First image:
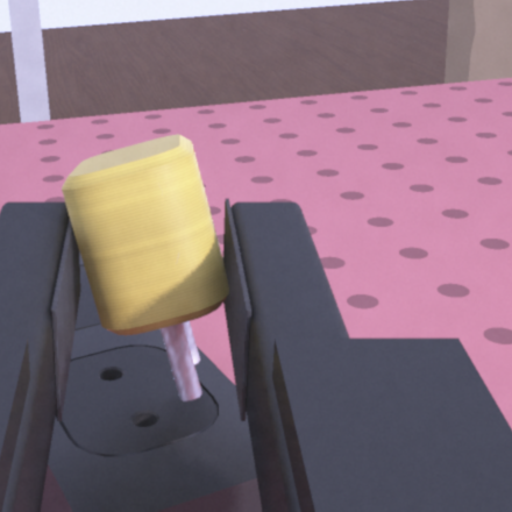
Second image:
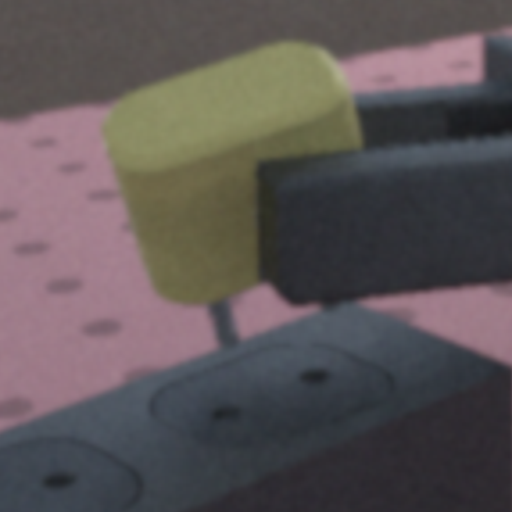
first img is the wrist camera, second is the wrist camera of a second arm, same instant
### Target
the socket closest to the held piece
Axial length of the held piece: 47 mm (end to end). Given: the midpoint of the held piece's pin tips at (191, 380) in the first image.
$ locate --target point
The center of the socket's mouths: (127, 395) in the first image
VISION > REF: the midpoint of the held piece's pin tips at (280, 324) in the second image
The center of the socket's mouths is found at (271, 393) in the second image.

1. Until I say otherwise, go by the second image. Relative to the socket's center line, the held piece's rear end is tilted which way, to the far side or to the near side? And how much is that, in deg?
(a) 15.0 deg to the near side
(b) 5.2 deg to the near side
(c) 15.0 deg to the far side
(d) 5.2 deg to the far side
a

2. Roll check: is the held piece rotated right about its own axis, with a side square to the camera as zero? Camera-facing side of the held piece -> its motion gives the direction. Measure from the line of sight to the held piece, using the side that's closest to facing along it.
Yes

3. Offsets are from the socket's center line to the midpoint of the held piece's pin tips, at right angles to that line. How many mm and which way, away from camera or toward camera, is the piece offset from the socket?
14.3 mm away from the camera.

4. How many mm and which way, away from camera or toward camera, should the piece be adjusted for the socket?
14.3 mm toward the camera.

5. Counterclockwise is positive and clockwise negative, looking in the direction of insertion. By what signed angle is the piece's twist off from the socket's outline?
-23.2°

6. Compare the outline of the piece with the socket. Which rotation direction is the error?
Clockwise

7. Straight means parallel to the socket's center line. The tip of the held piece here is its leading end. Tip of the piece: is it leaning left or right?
Right.

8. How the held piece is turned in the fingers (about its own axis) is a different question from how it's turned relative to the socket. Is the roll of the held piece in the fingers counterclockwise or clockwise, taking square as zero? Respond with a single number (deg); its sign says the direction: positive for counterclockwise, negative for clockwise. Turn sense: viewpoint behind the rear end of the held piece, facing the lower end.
-2.1
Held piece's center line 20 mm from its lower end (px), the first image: (164, 286)
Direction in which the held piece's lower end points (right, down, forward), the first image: [0.27, 0.95, 0.14]
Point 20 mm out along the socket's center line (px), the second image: (263, 283)
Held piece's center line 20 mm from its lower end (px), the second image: (256, 233)
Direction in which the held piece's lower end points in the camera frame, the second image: [0.21, 0.78, 0.58]
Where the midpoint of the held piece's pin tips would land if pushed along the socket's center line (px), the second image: (282, 356)
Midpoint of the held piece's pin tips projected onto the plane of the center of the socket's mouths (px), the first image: (192, 407)
